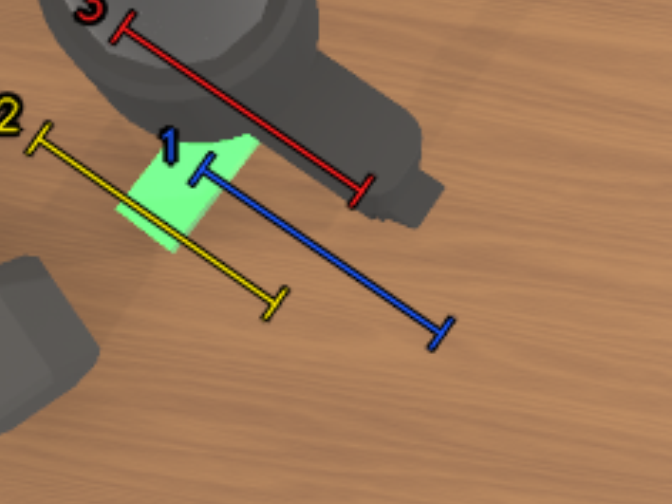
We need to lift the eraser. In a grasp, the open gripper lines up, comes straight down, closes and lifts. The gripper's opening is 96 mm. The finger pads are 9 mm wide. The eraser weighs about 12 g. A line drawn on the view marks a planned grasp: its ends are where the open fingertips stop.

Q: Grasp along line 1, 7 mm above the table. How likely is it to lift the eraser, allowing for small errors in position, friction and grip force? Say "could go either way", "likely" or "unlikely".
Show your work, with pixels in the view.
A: Open fingertips: [201, 169] and [441, 333]
Way in: a finger hits the eraser at [171, 164].
Answer: unlikely
